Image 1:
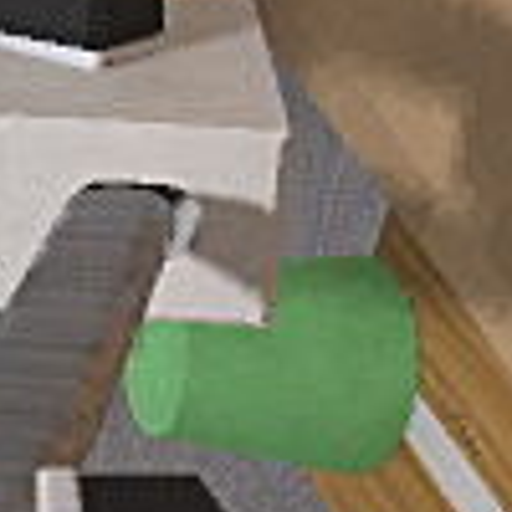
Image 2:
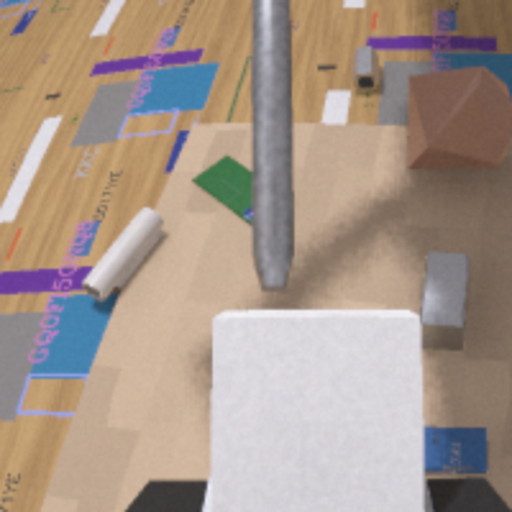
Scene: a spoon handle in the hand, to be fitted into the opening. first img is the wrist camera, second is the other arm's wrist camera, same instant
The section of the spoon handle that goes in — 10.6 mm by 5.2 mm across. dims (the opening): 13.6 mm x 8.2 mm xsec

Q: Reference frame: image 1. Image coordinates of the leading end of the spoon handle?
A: (127, 203)
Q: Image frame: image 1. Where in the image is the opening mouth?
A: (133, 221)
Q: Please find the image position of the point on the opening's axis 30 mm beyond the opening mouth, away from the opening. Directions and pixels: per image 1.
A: (130, 367)
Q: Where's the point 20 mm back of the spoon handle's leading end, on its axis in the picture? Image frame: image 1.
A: (85, 291)
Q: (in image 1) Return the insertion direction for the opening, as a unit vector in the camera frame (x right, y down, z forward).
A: [0.12, -0.53, 0.84]
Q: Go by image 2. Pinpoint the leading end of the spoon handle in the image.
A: (273, 288)
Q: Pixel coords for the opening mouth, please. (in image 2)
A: (312, 345)
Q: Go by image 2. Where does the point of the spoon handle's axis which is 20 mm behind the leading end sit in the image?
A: (271, 139)
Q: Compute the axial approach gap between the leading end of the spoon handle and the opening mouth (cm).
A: 0.73
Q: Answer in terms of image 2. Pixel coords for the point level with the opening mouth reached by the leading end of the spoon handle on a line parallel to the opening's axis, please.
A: (273, 344)
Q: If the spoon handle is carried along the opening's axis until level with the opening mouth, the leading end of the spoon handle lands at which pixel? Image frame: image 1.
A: (128, 175)
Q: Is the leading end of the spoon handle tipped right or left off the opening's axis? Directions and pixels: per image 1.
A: Right
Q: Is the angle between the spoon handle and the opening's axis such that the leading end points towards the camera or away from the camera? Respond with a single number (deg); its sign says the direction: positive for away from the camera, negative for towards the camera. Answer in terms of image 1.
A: 1
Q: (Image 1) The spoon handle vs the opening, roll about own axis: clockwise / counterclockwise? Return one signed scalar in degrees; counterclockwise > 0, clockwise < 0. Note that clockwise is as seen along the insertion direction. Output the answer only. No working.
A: 4
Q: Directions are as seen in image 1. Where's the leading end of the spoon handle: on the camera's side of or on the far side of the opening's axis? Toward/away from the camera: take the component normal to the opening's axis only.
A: Camera's side
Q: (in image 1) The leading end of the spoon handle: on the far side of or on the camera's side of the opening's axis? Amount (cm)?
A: 0.49 cm to the camera's side
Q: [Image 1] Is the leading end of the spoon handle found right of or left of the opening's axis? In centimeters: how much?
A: 0.07 cm left
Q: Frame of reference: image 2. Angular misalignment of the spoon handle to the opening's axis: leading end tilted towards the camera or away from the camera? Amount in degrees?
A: 9 degrees away
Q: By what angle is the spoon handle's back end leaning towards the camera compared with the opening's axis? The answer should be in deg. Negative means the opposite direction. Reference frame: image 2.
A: 9
